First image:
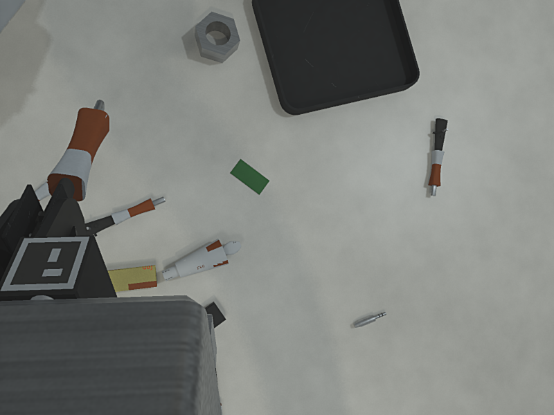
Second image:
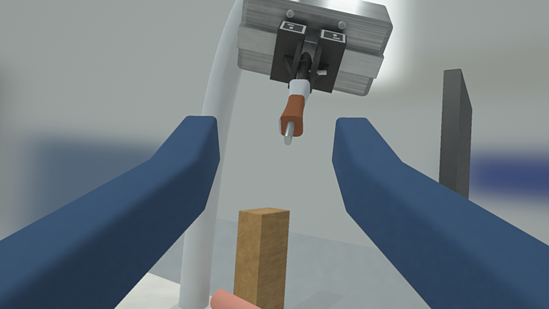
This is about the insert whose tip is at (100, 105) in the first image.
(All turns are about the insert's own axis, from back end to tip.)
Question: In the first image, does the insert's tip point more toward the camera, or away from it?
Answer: away

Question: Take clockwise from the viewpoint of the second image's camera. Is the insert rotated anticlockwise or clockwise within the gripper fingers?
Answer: anticlockwise

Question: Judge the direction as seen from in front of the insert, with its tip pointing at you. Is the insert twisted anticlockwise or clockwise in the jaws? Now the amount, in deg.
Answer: 12.5° anticlockwise

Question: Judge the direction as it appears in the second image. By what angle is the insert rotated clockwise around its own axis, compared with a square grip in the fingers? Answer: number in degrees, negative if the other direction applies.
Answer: -12.5
